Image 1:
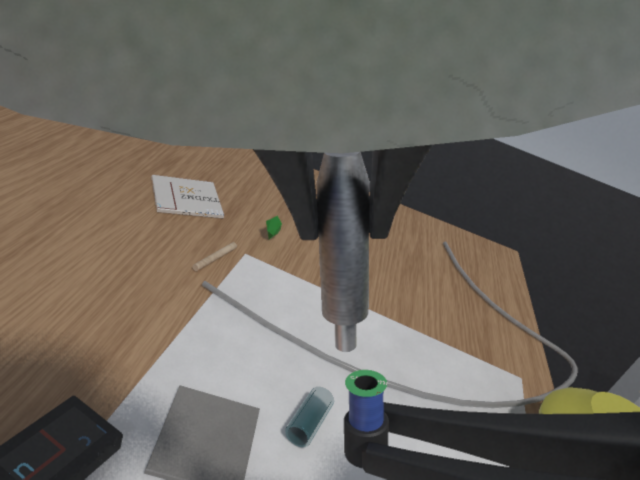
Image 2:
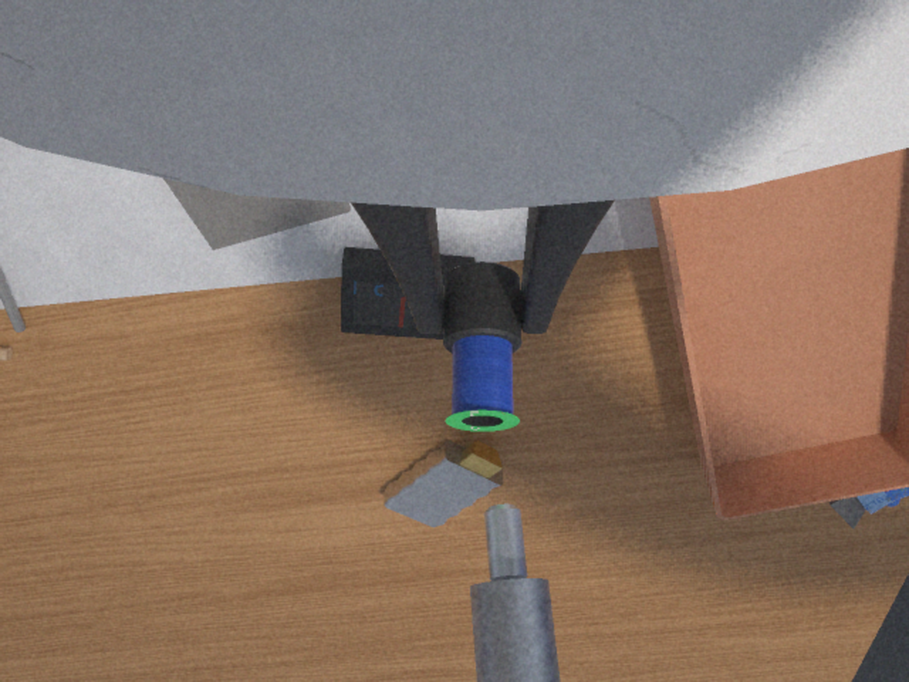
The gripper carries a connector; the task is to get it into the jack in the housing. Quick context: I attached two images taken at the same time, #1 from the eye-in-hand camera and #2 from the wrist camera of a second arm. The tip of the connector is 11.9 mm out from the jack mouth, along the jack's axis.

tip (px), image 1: [345, 347]
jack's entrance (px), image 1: [366, 382]
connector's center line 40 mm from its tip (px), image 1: [343, 200]
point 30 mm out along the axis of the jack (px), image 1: [365, 280]
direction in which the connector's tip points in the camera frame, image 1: [0.04, 0.89, 0.46]
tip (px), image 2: [501, 506]
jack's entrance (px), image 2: [482, 421]
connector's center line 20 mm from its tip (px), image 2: [515, 651]
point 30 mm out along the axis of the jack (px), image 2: [483, 636]
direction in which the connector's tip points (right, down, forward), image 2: [-0.07, -0.91, 0.41]
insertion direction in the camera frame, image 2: [0.01, -0.92, 0.38]
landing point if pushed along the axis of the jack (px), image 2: [500, 429]
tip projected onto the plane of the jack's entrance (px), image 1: [346, 386]

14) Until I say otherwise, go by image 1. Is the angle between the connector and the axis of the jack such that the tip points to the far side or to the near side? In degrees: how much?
far side, 5 degrees

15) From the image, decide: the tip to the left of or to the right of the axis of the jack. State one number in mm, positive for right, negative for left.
-5

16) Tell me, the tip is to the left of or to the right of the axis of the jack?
left

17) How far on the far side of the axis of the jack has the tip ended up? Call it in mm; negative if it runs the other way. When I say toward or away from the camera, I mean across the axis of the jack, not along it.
-2
